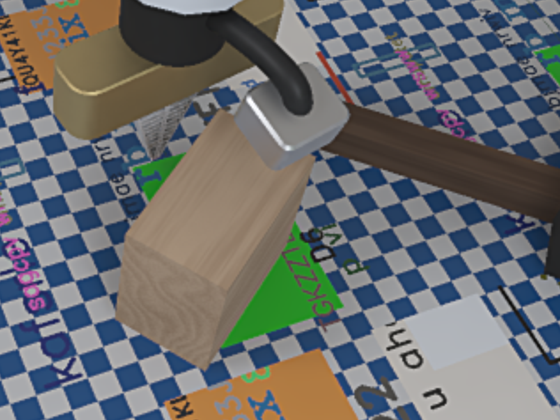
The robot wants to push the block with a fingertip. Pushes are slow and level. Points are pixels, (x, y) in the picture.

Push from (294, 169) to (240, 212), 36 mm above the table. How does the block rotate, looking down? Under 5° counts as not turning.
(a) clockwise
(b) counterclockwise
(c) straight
c
